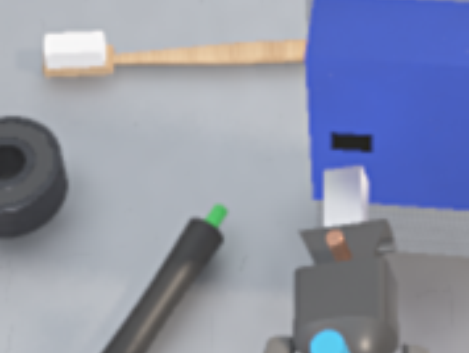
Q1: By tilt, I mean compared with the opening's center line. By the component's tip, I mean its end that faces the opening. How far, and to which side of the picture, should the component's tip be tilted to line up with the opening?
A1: 6° to the right
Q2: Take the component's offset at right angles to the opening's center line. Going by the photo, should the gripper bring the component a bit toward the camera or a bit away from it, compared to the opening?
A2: A bit away from the camera, 3.8 mm.
